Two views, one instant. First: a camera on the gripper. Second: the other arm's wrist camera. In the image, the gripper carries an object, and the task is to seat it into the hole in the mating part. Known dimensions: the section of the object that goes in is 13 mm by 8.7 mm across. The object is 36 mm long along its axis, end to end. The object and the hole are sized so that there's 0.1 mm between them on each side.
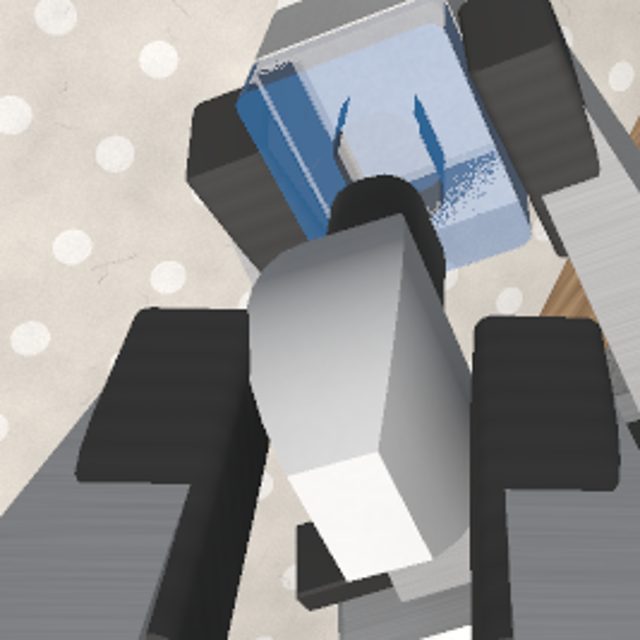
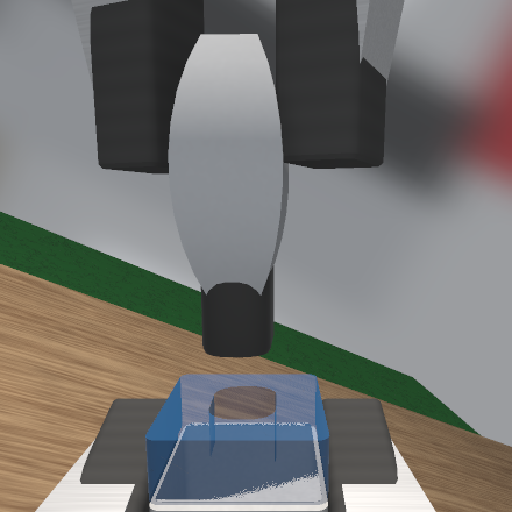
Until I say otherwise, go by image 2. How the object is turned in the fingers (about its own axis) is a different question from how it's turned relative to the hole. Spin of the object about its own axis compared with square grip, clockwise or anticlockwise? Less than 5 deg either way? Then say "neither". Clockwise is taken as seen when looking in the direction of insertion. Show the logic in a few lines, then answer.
Across its tip, its midline runs from [208, 344] to [271, 345]
Square in the fingers, that would run from [212, 341] to [268, 347]
So it's rolled about 21° anticlockwise
Answer: Anticlockwise
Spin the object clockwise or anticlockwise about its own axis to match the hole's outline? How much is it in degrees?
Anticlockwise, 3 deg
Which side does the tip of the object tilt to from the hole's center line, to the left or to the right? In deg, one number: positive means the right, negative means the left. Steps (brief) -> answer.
Tip at [239, 344]
30 mm back along its center line: [235, 102]
If it were straight, that would be at [236, 102]
The difference has a component of 0.1 px to the left
At about 8.35 px/mm, that's 0.1 / 8.35 = 0.0 mm
Its tail end leans asin(0.0 / 30) = 0° that way
Answer: 0
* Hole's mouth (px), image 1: [389, 173]
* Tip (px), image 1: [389, 232]
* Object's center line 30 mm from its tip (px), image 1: [368, 455]
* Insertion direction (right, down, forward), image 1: [-0.02, -0.49, 0.87]
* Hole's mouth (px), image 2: [243, 401]
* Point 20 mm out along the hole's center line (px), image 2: [241, 256]
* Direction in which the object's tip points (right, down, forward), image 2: [0.00, 0.98, 0.22]
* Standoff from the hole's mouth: 8.6 mm
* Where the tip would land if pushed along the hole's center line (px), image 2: [240, 406]
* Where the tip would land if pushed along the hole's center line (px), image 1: [393, 189]
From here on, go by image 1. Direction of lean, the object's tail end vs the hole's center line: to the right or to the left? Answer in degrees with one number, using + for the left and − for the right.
0
